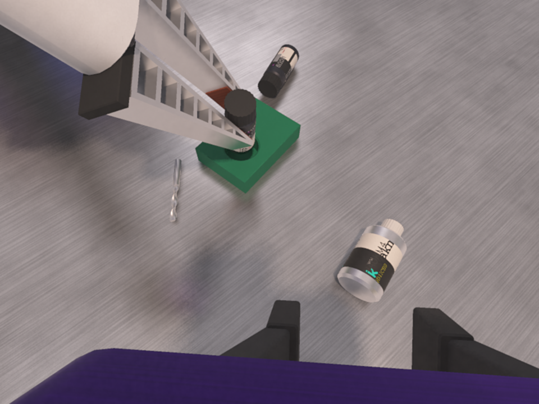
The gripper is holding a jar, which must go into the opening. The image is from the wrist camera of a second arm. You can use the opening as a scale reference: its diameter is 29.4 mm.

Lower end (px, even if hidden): [240, 143]
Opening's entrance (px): [241, 145]
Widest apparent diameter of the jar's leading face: 22 px
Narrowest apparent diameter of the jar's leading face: 20 px
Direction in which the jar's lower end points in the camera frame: [-0.08, 0.28, 0.96]
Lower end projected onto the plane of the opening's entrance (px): [241, 151]

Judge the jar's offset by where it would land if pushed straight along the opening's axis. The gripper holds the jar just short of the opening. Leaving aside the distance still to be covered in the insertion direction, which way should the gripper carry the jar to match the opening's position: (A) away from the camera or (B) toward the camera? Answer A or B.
A

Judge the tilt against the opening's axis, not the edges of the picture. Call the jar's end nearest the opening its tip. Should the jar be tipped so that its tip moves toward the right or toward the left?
Its tip should move toward the right.

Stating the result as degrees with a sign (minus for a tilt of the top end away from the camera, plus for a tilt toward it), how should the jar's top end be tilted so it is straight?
-12°

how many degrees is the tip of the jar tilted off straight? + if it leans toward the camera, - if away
-12°
